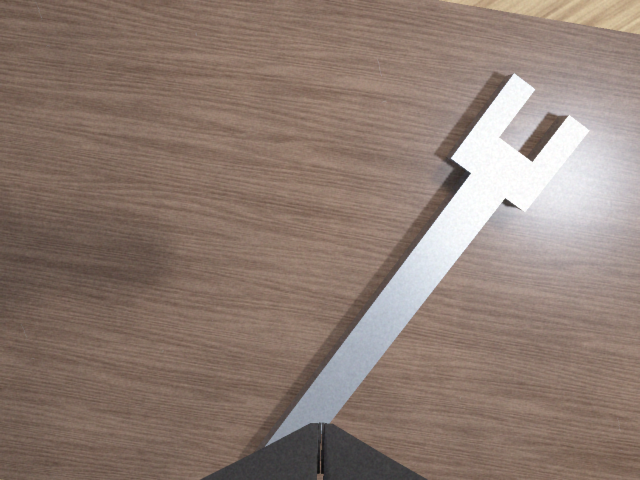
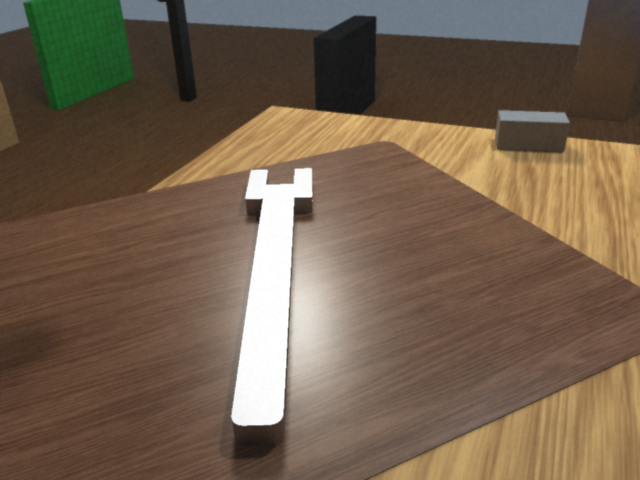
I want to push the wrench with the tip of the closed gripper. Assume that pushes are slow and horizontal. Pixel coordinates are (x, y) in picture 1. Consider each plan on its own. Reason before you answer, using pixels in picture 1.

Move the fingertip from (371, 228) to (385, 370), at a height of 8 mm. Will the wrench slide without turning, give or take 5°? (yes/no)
Center of mass: (406, 286)
Looking along the push, its line passes 18 mm right of the center of mass.
Pushing on the right turns it counterclockwise.
Answer: no

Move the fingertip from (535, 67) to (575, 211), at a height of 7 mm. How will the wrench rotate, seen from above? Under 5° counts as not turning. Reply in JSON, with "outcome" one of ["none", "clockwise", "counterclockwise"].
Center of mass: (406, 286)
Looking along the push, its line passes 110 mm left of the center of mass.
Pushing on the left turns it clockwise.
Answer: {"outcome": "clockwise"}
